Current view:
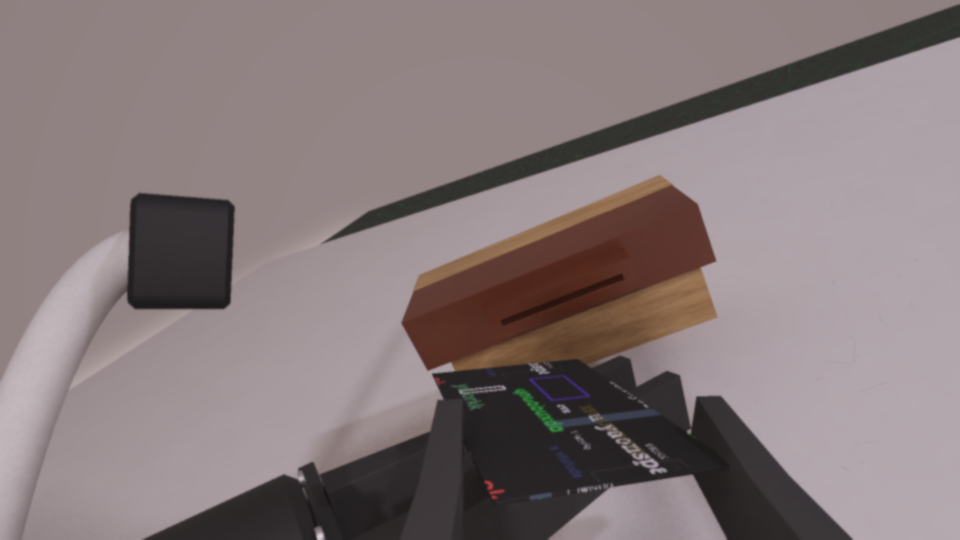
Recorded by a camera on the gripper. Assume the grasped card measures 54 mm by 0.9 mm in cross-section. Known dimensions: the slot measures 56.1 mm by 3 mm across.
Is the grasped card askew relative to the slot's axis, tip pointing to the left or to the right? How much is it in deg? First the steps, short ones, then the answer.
Tip at (507, 366)
50 mm back along its center line: (557, 419)
If it were straight, that would be at (507, 463)
The difference has a component of 54.9 px to the right
At about 3.7 px/mm, that's 54.9 / 3.7 = 14.8 mm
Its tail end leans asin(14.8 / 50) = 17° that way, so its tip points to the left
Answer: left, 17°

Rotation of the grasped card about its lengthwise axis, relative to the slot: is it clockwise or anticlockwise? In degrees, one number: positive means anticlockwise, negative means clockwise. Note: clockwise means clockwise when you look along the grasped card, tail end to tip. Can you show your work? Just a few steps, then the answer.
Across its tip, its midline runs from (436, 373) to (574, 360)
Matched to the slot, that would run from (443, 402) to (568, 333)
So it's rolled about 24° clockwise
Answer: -24

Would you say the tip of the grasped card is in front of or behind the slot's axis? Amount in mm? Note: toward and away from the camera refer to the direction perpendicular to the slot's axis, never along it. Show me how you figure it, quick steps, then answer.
Tip at (507, 366), slot at (561, 300)
Gap along the axis ≈ 47.1 mm
Pushed straight in, it lands at (506, 310)
Its miss has a component of 3.4 px away from the viewer
Scale that way ≈ 2.09 px/mm
Offset = 3.4 / 2.09 = 1.6 mm
Answer: behind, 1.6 mm

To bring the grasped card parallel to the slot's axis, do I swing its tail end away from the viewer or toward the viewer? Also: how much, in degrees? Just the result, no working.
away, 12°

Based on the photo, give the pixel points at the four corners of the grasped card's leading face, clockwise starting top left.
(435, 372), (573, 358), (574, 361), (436, 375)

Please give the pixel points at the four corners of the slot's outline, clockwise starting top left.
(500, 321), (621, 274), (624, 280), (503, 326)

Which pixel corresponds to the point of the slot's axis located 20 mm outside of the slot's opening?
(566, 321)

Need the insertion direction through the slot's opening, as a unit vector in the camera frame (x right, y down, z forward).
[0.04, -0.35, 0.94]

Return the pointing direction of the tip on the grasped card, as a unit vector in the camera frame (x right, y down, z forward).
[-0.23, -0.10, 0.97]
